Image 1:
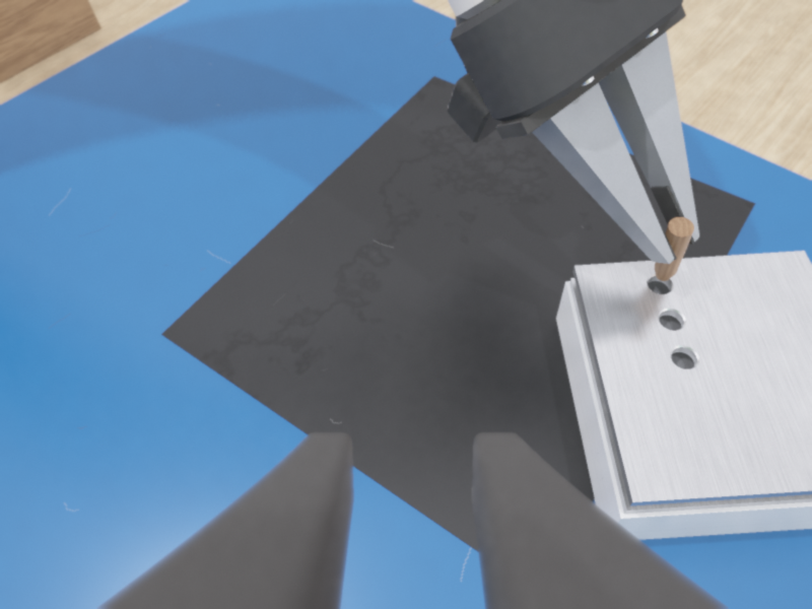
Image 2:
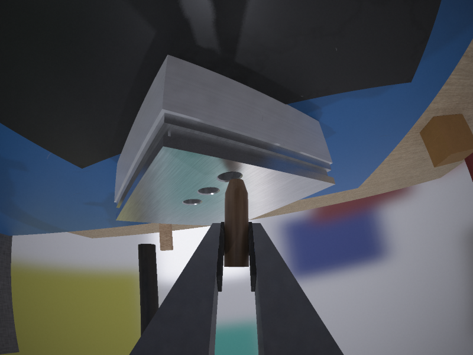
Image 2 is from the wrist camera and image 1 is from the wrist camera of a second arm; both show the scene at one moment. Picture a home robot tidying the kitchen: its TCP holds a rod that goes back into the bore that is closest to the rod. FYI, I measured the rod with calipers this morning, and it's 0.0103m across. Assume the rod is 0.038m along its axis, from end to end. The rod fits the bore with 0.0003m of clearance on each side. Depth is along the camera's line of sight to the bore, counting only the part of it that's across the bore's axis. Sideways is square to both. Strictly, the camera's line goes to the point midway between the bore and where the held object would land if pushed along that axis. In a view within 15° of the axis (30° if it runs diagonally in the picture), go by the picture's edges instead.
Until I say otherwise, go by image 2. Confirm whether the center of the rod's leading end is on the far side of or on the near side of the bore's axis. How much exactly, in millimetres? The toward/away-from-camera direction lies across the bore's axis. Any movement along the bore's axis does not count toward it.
Near side, 1.4 mm
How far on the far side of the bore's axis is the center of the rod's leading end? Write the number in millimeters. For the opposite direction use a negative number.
-1.4
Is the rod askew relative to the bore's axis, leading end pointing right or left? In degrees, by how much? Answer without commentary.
Right, 7.1°
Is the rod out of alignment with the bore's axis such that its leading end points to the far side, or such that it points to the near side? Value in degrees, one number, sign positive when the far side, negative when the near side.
-0.2
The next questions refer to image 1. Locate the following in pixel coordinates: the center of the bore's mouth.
x=660, y=284
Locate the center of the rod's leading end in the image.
x=663, y=275
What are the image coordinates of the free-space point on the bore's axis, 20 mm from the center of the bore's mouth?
x=672, y=257
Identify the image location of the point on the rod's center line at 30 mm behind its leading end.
x=677, y=237
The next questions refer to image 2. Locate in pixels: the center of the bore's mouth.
x=229, y=177
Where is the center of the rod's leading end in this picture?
x=236, y=181
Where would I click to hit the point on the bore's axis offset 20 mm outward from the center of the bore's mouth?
x=235, y=219
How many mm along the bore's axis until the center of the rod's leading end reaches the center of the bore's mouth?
3.0 mm
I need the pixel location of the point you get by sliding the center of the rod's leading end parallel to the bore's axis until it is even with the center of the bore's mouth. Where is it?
x=235, y=175
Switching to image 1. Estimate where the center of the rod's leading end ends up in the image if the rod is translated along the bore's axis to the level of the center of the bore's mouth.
x=661, y=279
